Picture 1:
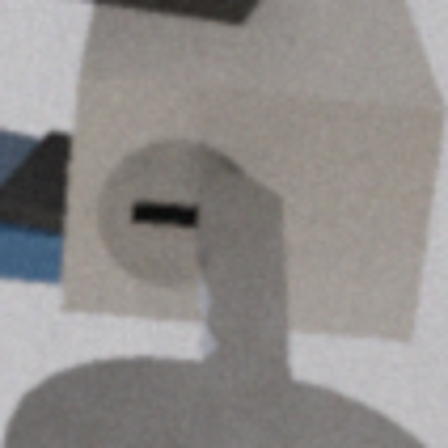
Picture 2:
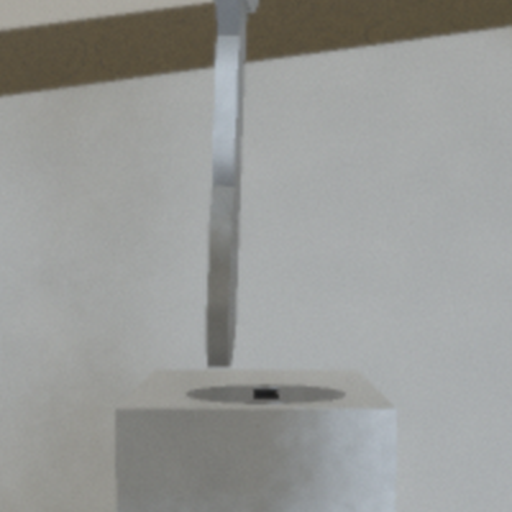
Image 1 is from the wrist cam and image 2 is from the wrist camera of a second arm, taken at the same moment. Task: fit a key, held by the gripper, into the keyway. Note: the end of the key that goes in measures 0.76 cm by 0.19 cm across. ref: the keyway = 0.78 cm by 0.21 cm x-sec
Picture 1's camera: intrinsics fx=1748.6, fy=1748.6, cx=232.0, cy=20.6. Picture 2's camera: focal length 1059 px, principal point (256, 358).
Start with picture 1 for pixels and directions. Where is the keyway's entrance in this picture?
(177, 215)
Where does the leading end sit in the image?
(233, 184)
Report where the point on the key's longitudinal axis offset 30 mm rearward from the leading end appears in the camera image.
(231, 375)
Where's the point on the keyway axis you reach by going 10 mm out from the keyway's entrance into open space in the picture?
(175, 267)
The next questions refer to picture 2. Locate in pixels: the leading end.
(219, 366)
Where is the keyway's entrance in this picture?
(265, 393)
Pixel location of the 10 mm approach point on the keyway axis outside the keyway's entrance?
(265, 275)
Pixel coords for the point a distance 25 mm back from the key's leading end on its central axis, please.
(228, 77)
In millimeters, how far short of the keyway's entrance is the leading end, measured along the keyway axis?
2 mm
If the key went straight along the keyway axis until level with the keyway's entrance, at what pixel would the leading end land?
(219, 388)
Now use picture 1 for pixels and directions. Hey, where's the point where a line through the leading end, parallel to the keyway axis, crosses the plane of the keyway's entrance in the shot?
(233, 175)
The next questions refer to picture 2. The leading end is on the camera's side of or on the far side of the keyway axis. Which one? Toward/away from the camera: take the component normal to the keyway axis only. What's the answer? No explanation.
Far side
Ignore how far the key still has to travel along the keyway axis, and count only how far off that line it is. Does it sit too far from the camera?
Yes.
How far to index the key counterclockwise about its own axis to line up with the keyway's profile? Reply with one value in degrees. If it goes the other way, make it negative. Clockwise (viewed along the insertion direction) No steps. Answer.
5
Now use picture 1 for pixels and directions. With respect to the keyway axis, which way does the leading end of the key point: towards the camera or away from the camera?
Towards
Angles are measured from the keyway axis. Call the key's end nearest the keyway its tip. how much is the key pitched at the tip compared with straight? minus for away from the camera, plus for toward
+2°
